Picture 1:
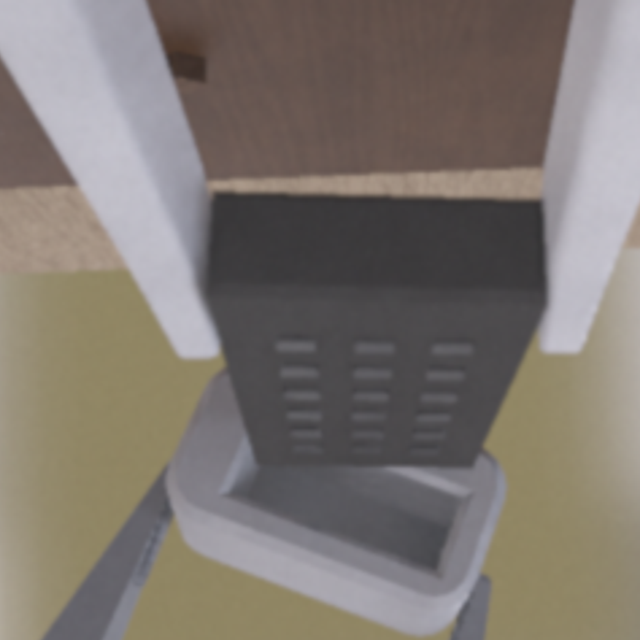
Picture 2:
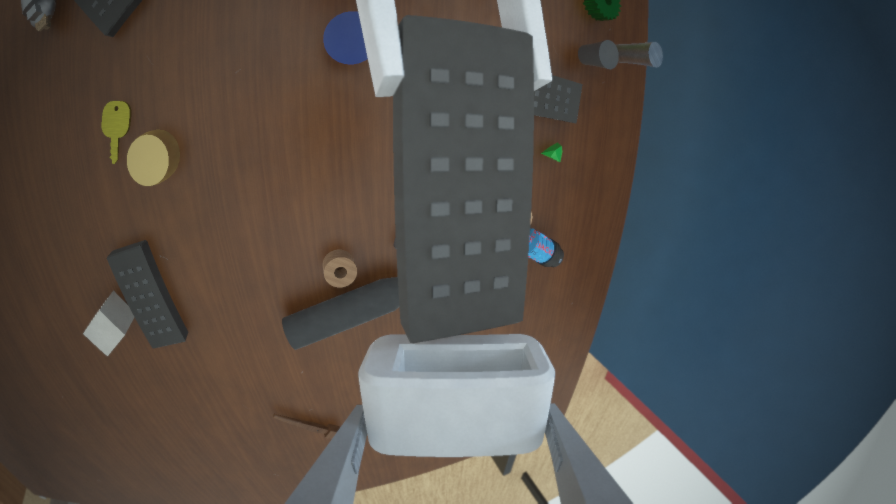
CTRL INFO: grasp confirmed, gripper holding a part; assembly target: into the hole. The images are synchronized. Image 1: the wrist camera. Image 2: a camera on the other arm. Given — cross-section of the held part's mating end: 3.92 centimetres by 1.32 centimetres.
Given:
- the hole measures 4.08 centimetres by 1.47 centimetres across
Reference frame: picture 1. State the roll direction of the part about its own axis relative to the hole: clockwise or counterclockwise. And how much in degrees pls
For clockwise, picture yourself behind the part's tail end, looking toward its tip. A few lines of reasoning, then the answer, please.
Across its tip, its midline runs from (264, 430) to (465, 434)
Matched to the hole, that would run from (272, 397) to (459, 467)
So it's rolled about 20° counterclockwise
Answer: counterclockwise, 20°

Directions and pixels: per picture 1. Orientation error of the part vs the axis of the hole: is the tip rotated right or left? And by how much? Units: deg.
right, 1°

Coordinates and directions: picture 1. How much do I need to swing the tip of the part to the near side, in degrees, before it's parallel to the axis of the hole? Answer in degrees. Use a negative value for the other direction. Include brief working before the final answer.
If it were straight, the part would be seen about 18° from end-on
It's seen about 13° from end-on
Its tail end leans 18 - 13 = 5° to the near side, so its tip points to the far side
Answer: 5

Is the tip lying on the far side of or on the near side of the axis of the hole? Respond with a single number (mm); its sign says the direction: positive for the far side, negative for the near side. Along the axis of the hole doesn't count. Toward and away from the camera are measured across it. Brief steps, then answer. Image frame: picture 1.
Picture 1: tip at (365, 432), hole at (347, 492)
Picture 2: tip at (462, 325), hole at (464, 357)
Let g be the gap along the axis, d the offset away from picture 1's camera, and s the offset to the right in picture 1
s ≈ 1.7 mm
In picture 1 it looks 11.2 mm out along the axis: 0.26 g + 0.96 d - 0.01 s = 11.2
In picture 2 it looks 10.7 mm out along the axis: 0.87 g + 0.48 d + 0.14 s = 10.7
Solving: g = 6.6 mm, d = 9.9 mm
Answer: 9.9
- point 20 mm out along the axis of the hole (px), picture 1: (351, 461)
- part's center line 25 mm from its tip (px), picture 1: (367, 397)
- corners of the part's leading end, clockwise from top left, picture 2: (405, 327), (503, 310), (517, 322), (413, 343)
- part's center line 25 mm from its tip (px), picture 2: (463, 254)
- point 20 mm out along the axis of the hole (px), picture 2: (466, 298)
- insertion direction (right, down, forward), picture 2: [0.00, 0.98, 0.20]
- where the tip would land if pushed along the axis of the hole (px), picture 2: (462, 343)
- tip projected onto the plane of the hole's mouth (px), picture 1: (363, 443)
